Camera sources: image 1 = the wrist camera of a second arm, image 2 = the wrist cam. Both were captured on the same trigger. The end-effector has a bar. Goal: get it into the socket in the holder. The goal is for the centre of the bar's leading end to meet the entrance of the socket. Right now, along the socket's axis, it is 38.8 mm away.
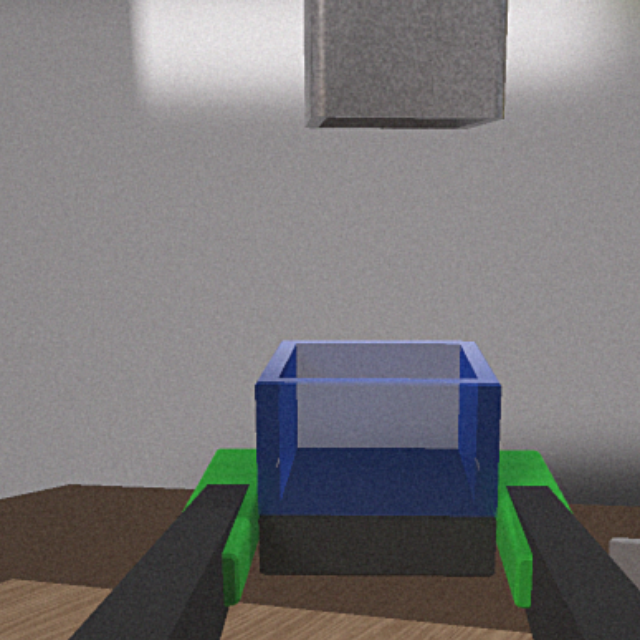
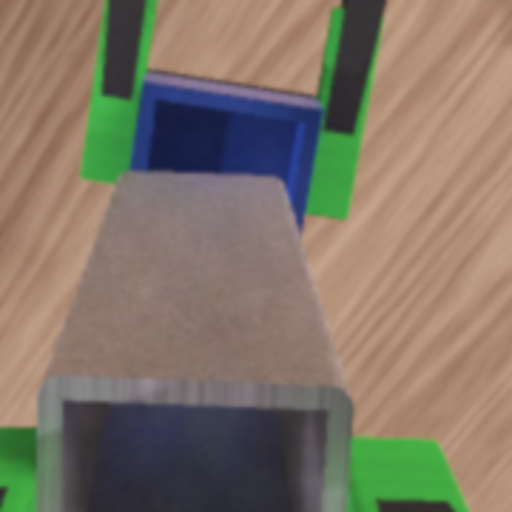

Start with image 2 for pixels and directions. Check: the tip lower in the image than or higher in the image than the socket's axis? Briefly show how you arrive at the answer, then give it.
Tip at (197, 256), socket at (218, 185)
Gap along the axis ≈ 38.8 mm
Pushed straight in, it lands at (198, 218)
Its miss has a component of 32.9 px down in the image
Scale that way ≈ 4.84 px/mm
Offset = 32.9 / 4.84 = 6.8 mm
Answer: Lower
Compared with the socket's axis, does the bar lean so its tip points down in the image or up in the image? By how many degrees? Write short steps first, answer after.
Tip at (197, 256)
50 mm back along its center line: (195, 324)
If it were straight, that would be at (195, 324)
The difference has a component of 0.0 px down in the image
At about 6.53 px/mm, that's 0.0 / 6.53 = 0.0 mm
Its rear end leans asin(0.0 / 50) = 0° that way
Answer: 0°
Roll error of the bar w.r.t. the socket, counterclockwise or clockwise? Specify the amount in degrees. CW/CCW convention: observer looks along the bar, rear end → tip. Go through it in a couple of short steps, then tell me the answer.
Across its tip, its midline runs from (114, 253) to (280, 259)
Matched to the socket, that would run from (115, 243) to (279, 269)
So it's rolled about 7° counterclockwise
Answer: 7° counterclockwise
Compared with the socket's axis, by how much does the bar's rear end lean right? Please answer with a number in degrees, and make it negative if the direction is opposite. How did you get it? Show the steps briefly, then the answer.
Tip at (197, 256)
50 mm back along its center line: (195, 324)
If it were straight, that would be at (195, 324)
The difference has a component of 0.0 px left
At about 6.73 px/mm, that's 0.0 / 6.73 = 0.0 mm
Its rear end leans asin(0.0 / 50) = 0° that way
Answer: 0
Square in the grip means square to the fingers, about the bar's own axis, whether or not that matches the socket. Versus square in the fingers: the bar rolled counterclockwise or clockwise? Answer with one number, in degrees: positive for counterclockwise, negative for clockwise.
-1
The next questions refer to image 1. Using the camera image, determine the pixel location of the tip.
(397, 123)
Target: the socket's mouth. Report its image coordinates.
(378, 359)
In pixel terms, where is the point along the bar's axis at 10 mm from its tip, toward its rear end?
(397, 60)
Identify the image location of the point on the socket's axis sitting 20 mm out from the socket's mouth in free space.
(378, 239)
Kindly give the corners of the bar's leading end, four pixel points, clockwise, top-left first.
(312, 115), (507, 117), (465, 129), (304, 128)
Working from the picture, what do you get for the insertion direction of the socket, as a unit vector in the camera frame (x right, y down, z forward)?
[0.00, 0.97, 0.22]
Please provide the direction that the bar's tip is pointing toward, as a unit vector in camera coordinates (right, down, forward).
[0.00, 0.97, 0.22]
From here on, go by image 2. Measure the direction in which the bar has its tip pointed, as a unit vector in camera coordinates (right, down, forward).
[0.02, -0.24, 0.97]
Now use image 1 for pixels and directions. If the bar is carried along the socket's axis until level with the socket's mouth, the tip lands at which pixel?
(394, 351)
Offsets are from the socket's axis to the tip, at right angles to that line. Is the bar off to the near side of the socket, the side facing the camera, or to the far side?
far
